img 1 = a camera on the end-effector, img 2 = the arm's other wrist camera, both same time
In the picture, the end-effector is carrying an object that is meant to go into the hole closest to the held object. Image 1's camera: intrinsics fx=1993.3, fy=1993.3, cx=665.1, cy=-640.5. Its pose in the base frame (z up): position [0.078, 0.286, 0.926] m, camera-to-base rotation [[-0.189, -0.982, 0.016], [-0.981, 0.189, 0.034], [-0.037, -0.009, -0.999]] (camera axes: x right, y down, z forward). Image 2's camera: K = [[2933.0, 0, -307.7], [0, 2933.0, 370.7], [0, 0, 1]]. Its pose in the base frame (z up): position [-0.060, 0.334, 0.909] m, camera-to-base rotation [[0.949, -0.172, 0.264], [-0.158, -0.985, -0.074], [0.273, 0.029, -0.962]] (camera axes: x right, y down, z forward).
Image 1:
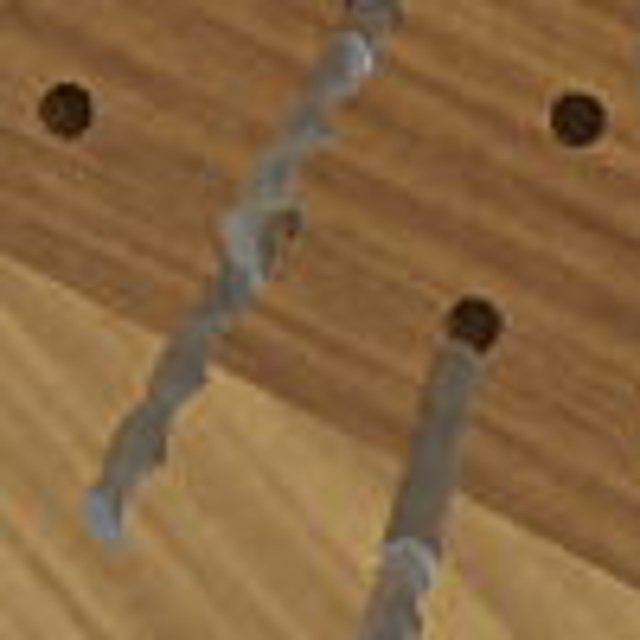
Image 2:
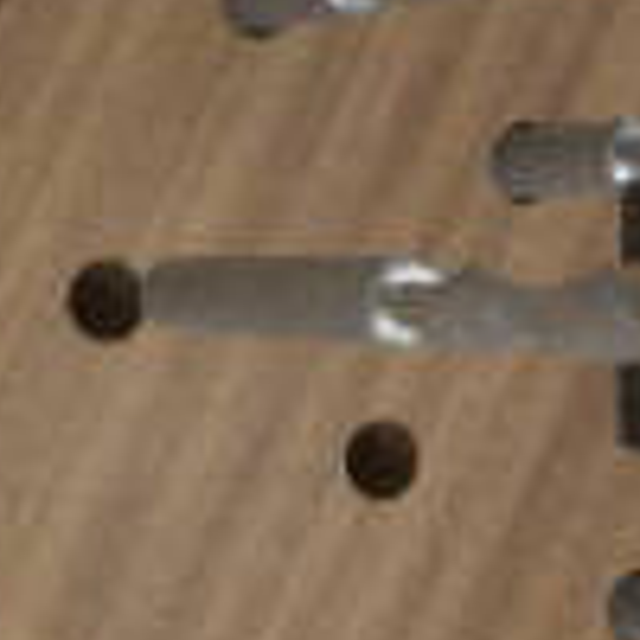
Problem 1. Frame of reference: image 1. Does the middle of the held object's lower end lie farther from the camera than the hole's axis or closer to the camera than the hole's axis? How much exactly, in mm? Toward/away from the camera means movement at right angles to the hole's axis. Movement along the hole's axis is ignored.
0 mm
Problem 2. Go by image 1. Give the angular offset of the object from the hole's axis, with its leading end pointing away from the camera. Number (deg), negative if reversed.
-2
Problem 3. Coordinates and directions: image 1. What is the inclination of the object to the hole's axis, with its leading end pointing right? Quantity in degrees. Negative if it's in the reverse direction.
-1
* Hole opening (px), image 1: (473, 325)
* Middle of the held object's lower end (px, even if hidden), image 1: (455, 363)
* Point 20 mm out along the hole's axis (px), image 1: (437, 455)
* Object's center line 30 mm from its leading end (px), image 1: (395, 610)
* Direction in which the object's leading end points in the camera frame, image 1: [0.02, -0.03, 1.00]
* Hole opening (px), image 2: (106, 300)
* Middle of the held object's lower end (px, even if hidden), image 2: (173, 293)
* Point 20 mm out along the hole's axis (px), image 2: (276, 303)
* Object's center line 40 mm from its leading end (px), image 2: (581, 310)
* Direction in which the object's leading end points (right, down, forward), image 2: [-0.24, -0.04, 0.97]
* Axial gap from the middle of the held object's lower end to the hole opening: 7 mm
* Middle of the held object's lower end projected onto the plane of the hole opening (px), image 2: (115, 293)
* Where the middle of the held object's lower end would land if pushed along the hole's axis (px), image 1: (468, 318)
